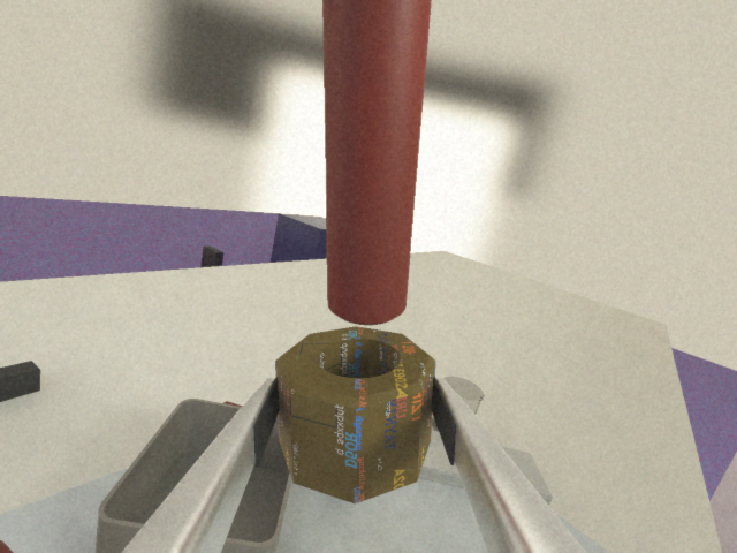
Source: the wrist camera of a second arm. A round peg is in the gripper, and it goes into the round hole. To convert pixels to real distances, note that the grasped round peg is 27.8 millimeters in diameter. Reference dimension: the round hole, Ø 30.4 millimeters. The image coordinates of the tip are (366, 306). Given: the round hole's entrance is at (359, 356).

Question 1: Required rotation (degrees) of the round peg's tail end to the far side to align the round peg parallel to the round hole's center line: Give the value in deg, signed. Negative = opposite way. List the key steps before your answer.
If it were straight, the round peg would be seen about 70° from end-on
It's seen about 59° from end-on
Its tail end leans 70 - 59 = 11° to the near side, so its tip points to the far side
Final answer: 11

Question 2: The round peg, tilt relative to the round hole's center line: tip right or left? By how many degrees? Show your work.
Tip at (366, 306)
50 mm back along its center line: (371, 162)
If it were straight, that would be at (368, 160)
The difference has a component of 2.5 px right
At about 3.21 px/mm, that's 2.5 / 3.21 = 0.8 mm
Its tail end leans asin(0.8 / 50) = 1° that way, so its tip points left
Final answer: Left, 1°

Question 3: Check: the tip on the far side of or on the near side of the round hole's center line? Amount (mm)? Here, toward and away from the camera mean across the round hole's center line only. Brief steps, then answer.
Tip at (366, 306), round hole at (359, 356)
Gap along the axis ≈ 18.7 mm
Pushed straight in, it lands at (366, 354)
Its miss has a component of 1.7 px to the far side
Scale that way ≈ 1.28 px/mm
Offset = 1.7 / 1.28 = 1.3 mm
Final answer: Far side, 1.3 mm

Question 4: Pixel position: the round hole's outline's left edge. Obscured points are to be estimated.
(317, 356)

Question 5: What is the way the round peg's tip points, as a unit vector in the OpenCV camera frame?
[-0.03, 0.91, 0.42]

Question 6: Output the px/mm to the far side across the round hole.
1.3
